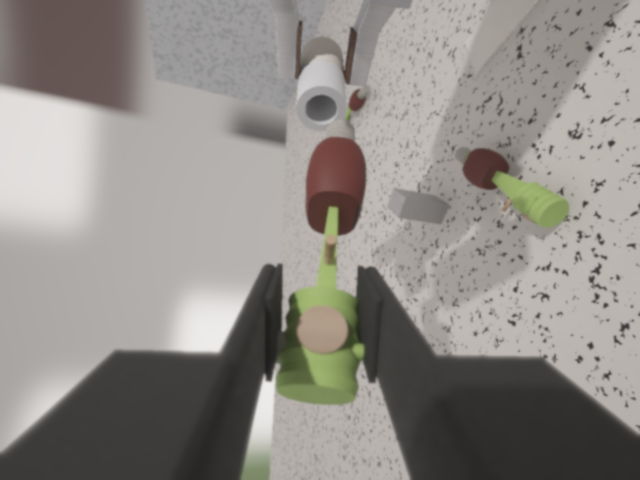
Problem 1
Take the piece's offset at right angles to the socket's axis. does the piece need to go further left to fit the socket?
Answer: yes

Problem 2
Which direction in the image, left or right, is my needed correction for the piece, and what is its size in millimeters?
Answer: Left, 8 mm

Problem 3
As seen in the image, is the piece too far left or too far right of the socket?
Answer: Too far right

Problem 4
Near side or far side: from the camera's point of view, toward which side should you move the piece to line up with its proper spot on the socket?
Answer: Near side

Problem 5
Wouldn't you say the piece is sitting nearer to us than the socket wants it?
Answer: No

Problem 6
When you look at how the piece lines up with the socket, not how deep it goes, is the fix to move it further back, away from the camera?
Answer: No

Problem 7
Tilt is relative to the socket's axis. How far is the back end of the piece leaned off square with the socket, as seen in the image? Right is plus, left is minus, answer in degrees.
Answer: -5°
